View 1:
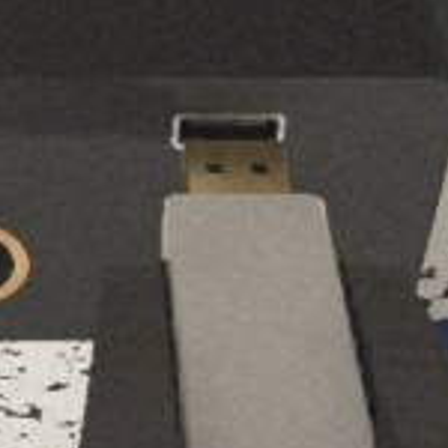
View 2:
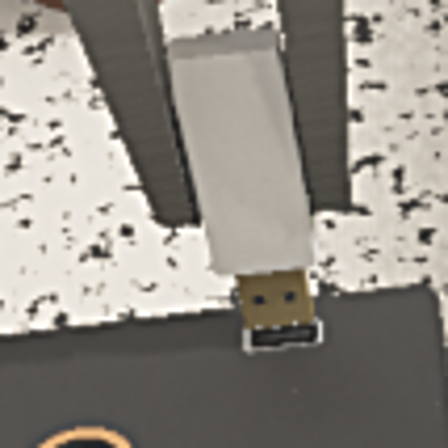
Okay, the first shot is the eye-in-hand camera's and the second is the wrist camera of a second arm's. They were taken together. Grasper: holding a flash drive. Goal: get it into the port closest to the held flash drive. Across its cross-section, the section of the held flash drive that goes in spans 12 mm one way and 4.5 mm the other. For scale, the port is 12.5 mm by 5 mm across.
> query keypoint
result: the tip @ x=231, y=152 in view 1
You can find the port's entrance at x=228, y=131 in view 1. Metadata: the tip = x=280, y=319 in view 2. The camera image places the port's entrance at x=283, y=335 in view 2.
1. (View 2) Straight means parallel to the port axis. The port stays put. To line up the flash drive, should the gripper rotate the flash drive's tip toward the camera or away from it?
Rotate the tip 8.1° away from the camera.

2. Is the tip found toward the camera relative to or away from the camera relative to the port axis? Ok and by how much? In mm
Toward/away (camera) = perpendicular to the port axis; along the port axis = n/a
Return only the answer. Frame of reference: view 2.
Away, 0.2 mm

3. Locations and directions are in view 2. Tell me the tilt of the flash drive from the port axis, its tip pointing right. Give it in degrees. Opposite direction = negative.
-1.5

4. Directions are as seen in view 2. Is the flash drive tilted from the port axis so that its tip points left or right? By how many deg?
Left, 1.5°
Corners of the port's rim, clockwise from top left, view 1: x=178, y=117, x=280, y=117, x=276, y=145, x=177, y=145
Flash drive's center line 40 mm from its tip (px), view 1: x=268, y=412
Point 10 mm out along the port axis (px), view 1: x=234, y=193
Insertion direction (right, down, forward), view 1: [0.01, -0.66, 0.75]
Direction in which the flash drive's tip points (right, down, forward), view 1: [0.01, -0.55, 0.84]
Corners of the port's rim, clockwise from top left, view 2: x=248, y=330, x=318, y=321, x=318, y=341, x=248, y=349
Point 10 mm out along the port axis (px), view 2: x=273, y=292
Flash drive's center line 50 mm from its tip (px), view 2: x=223, y=45
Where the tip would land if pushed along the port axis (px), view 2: x=284, y=335
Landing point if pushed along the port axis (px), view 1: x=229, y=130
